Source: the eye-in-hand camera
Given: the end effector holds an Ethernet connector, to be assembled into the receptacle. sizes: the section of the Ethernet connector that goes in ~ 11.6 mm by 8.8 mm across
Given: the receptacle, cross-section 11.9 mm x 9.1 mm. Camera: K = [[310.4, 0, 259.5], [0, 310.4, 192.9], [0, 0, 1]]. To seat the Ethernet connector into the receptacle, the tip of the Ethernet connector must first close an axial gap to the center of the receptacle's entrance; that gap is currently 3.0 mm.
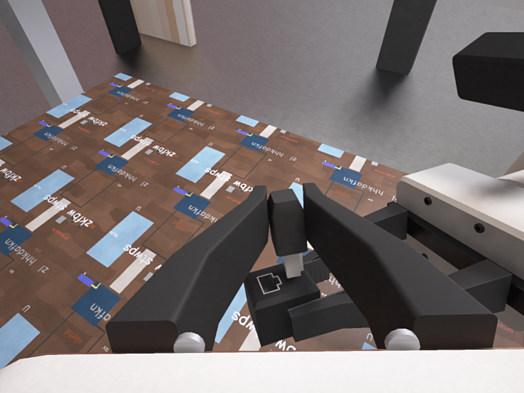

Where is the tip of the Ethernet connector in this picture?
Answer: (291,269)

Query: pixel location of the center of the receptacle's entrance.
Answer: (267,283)

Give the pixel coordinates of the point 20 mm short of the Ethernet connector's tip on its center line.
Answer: (287,235)

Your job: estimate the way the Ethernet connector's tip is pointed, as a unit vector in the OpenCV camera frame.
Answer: [0.13, 0.90, 0.42]

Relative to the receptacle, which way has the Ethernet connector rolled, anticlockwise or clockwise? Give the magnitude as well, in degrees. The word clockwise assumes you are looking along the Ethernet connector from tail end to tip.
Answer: 8° clockwise

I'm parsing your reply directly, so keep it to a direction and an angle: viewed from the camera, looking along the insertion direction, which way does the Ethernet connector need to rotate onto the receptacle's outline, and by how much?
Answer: counterclockwise 8°

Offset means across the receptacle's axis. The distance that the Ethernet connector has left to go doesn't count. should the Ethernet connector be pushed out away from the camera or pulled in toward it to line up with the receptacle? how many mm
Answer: pulled in toward the camera, 4.1 mm

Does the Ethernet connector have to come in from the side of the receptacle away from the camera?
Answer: Yes

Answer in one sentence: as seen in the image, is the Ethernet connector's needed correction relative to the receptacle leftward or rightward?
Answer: Its needed correction is leftward.

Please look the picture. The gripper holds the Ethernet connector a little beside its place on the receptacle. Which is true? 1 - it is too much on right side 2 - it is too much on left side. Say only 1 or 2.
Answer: 1
